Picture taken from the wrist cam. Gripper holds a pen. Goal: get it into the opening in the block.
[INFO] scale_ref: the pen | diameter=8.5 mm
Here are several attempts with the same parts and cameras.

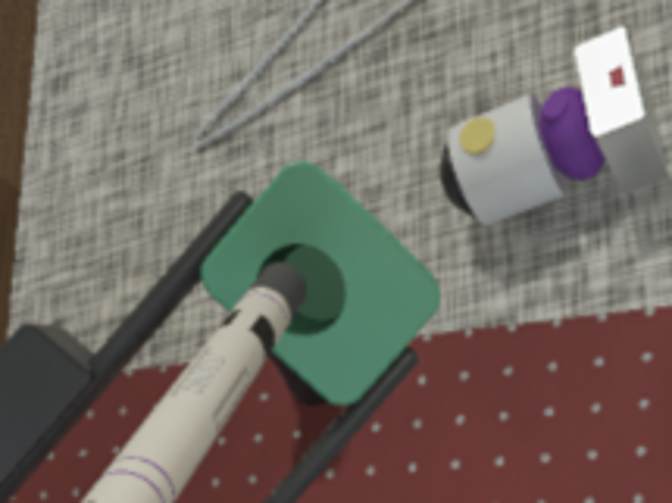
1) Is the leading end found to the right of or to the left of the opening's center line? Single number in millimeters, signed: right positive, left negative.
-2.4

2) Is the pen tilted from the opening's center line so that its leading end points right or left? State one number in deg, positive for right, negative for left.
9

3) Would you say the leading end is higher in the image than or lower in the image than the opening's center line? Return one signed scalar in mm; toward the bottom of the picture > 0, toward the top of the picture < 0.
-1.2

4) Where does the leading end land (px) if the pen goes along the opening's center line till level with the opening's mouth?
[287, 283]

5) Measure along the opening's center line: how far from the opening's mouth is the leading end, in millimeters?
Can't tell exactly from nearly end-on: probably 0 to 16 mm. A look from the side would settle it.

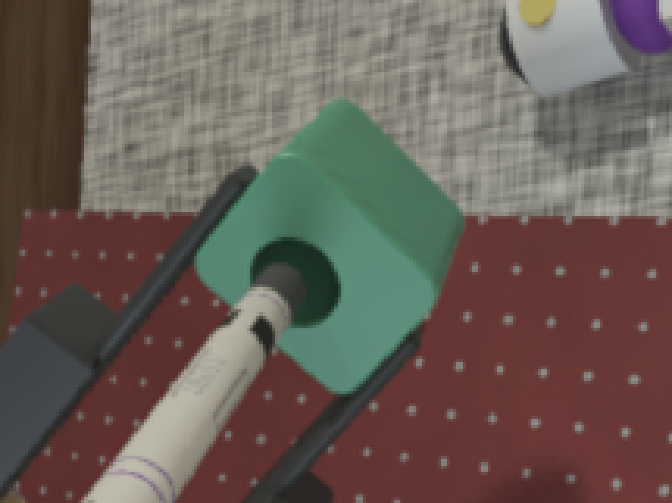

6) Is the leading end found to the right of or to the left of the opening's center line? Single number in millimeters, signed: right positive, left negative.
-2.0

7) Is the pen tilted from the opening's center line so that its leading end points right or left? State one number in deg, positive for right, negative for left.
0

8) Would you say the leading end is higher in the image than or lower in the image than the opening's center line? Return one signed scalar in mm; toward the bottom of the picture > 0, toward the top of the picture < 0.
0.2

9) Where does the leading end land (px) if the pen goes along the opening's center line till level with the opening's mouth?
[284, 285]

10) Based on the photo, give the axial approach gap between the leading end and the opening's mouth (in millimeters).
0.2

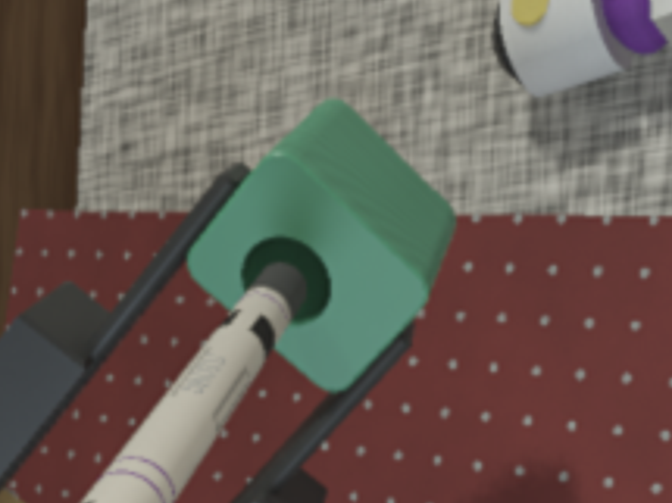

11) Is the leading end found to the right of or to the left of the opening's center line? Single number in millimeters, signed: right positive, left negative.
0.0

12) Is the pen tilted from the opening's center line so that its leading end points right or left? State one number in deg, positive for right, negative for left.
0

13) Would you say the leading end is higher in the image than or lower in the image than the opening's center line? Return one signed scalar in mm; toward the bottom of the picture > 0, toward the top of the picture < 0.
0.0

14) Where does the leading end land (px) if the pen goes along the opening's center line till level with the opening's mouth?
[286, 282]

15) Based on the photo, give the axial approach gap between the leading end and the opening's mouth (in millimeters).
1.4
